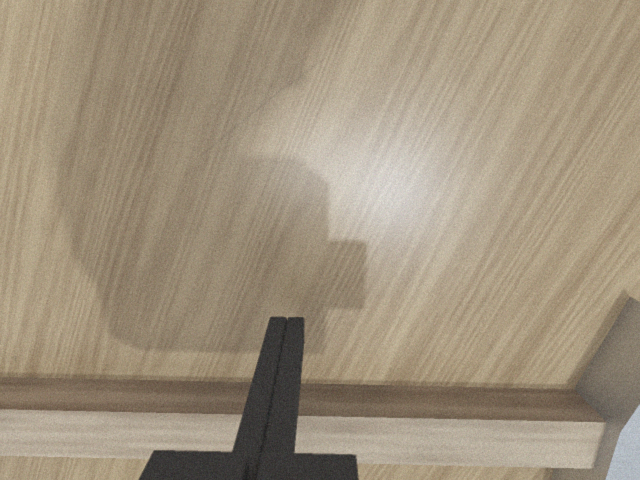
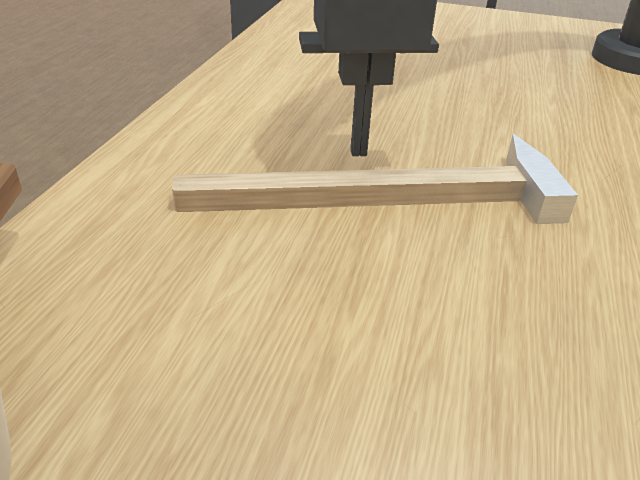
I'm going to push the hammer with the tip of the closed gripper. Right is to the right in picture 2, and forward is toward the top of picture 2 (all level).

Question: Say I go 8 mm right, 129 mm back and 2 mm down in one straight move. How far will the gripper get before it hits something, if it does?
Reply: About 25 mm
